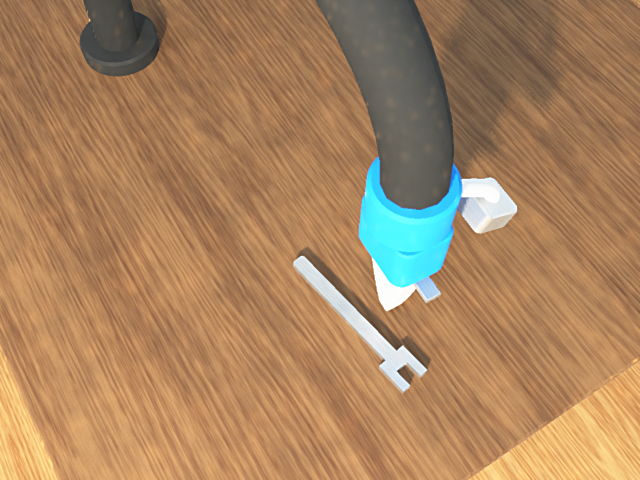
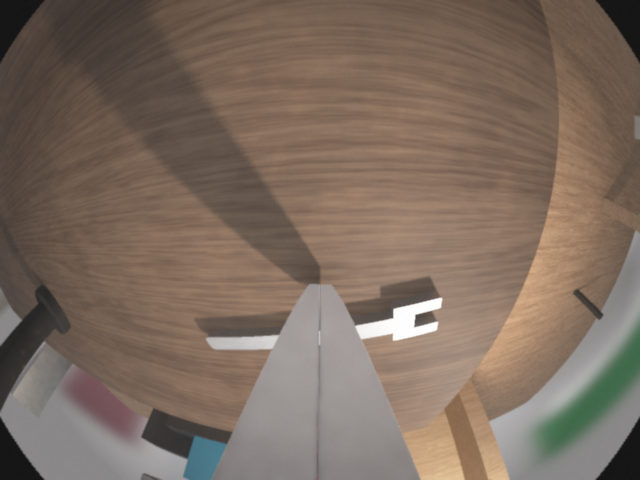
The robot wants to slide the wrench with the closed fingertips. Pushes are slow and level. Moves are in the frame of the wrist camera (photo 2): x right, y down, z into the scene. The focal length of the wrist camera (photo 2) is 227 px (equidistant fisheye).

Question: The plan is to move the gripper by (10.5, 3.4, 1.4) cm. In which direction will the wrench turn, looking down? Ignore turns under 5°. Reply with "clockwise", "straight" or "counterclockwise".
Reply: clockwise
